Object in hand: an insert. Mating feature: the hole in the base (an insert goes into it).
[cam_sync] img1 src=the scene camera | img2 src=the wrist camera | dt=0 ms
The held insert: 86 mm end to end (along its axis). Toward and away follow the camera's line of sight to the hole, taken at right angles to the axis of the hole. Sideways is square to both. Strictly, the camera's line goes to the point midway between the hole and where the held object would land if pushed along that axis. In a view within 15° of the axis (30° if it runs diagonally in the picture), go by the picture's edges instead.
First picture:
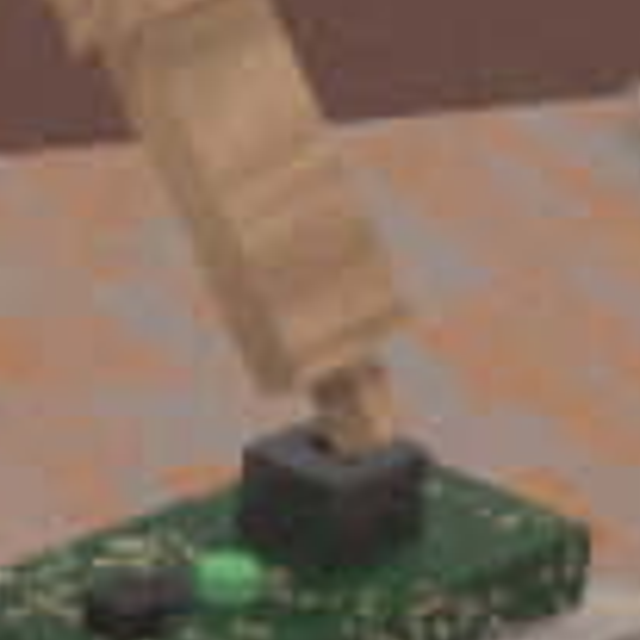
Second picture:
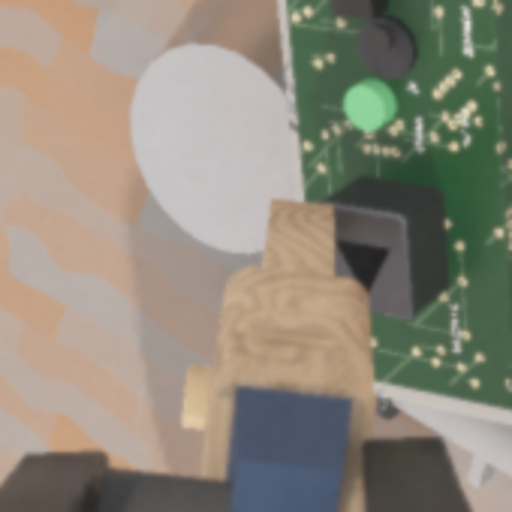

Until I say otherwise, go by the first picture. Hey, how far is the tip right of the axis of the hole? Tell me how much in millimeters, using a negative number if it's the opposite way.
3.5
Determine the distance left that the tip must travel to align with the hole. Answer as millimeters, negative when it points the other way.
3.5
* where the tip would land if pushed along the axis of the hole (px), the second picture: (312, 230)
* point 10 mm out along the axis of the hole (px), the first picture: (349, 342)
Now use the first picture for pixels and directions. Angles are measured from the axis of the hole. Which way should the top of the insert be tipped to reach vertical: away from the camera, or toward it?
toward
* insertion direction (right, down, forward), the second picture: [0.52, -0.39, 0.76]
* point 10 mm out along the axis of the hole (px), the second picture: (315, 296)
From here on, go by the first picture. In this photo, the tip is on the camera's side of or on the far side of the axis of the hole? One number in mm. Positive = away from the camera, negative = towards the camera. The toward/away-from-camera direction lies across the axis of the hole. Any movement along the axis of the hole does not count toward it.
-6.4
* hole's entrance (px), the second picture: (363, 261)
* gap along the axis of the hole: 3.4 mm
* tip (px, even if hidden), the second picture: (295, 241)
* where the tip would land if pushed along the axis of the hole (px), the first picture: (373, 477)
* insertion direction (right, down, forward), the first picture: [-0.01, 0.87, 0.49]
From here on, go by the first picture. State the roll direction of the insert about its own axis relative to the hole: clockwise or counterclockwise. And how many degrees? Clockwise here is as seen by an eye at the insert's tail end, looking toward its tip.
clockwise, 10°
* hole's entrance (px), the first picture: (337, 445)
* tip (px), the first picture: (377, 442)
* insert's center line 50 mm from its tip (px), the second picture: (288, 385)
